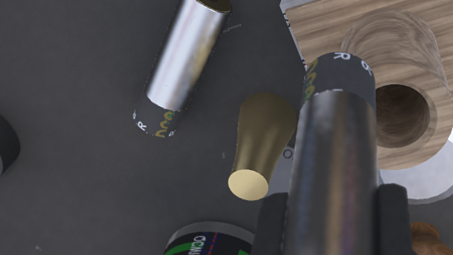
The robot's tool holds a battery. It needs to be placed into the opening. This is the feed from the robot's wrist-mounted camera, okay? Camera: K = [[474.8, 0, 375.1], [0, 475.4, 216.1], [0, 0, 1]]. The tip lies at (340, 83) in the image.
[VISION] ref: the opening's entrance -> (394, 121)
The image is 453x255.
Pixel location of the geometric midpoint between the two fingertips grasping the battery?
(335, 195)

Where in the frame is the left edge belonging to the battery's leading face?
(304, 83)

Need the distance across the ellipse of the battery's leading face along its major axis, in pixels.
71

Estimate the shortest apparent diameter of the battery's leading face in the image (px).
60

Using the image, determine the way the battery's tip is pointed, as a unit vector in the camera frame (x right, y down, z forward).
[-0.02, -0.76, 0.65]

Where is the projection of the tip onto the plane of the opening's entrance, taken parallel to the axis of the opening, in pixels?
(340, 73)

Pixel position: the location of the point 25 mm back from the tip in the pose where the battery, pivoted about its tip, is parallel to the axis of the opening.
(335, 135)

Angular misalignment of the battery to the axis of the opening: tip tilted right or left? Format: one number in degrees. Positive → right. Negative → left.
-0.4

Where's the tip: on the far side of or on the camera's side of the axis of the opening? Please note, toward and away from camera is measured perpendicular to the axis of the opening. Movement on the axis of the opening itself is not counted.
Camera's side

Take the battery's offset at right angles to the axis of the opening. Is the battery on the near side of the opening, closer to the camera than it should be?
Yes

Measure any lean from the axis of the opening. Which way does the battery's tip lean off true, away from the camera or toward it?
Toward

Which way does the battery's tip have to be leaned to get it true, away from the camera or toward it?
Away
